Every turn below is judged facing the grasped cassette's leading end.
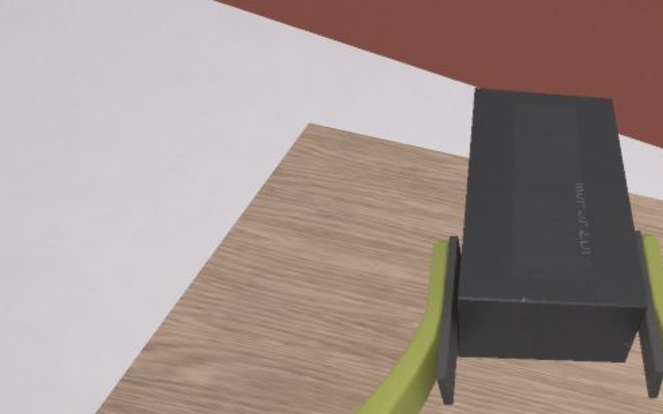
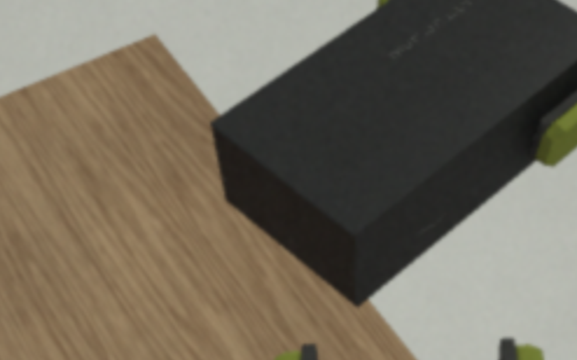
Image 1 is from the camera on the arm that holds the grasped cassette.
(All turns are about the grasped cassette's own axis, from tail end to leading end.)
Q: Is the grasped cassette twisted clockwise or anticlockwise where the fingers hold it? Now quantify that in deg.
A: 7.2 degrees anticlockwise
